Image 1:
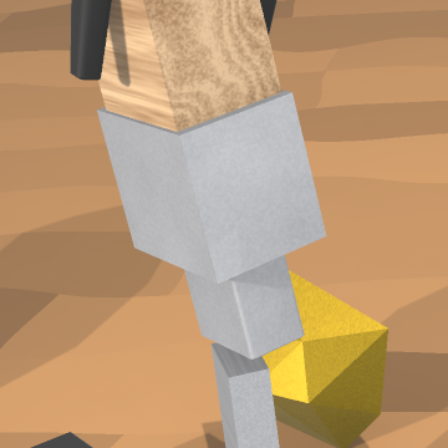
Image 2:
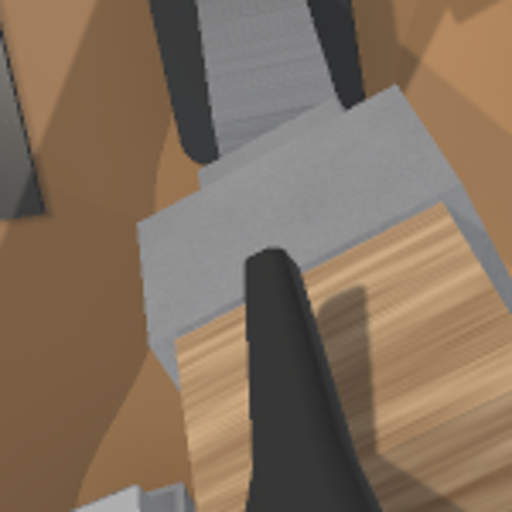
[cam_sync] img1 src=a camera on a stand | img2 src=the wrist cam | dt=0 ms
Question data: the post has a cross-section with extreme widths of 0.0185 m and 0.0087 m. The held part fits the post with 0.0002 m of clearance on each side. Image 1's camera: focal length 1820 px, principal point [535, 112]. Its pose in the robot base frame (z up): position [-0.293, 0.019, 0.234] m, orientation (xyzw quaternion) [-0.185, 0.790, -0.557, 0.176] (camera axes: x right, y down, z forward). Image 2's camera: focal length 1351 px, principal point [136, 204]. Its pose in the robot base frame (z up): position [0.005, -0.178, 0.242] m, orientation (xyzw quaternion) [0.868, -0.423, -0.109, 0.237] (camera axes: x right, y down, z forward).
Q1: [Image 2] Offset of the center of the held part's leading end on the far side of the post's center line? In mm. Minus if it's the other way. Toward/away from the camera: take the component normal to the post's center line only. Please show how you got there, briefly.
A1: Image 2: leading end at [286, 169], post at [279, 137]
Image 1: leading end at [252, 335], post at [239, 355]
Let g be the gap along the axis, d the offset away from image 2's camera, and s the offset to the right in image 2
s ≈ -0.1 mm
In image 2 it looks 4.9 mm out along the axis: 0.47 g + 0.88 d = 4.9
In image 1 it looks 3.8 mm out along the axis: 0.91 g + 0.08 d + 0.42 s = 3.8
Solving: g = 3.9 mm, d = 3.5 mm
Answer: +3.5
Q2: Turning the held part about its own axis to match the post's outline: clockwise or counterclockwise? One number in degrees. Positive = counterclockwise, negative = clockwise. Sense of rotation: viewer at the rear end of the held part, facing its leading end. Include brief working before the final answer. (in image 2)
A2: Across its leading end, its midline runs from [217, 206] to [356, 131]
Matched to the post, that would run from [208, 186] to [363, 152]
So it's rolled about 18° counterclockwise
Answer: -18
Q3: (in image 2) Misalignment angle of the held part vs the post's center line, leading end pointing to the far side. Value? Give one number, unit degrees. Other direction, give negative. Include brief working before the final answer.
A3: Leading end at [286, 169]
50 mm back along its center line: [348, 338]
If it were straight, that would be at [333, 378]
The difference has a component of 34.1 px to the near side
At about 6.98 px/mm, that's 34.1 / 6.98 = 4.9 mm
Its rear end leans asin(4.9 / 50) = 6° that way, so its leading end points to the far side
Answer: +6
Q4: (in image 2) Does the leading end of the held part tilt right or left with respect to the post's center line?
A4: left
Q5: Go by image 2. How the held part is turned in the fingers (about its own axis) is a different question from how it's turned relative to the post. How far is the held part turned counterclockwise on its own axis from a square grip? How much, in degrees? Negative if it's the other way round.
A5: -5
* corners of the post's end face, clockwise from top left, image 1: [210, 343], [250, 335], [269, 368], [228, 377]
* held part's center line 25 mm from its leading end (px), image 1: [225, 229]
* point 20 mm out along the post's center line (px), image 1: [227, 270]
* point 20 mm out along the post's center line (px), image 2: [295, 205]
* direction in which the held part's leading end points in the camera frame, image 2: [-0.04, -0.41, 0.91]
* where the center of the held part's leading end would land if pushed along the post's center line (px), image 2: [283, 156]
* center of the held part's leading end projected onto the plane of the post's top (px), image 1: [254, 352]
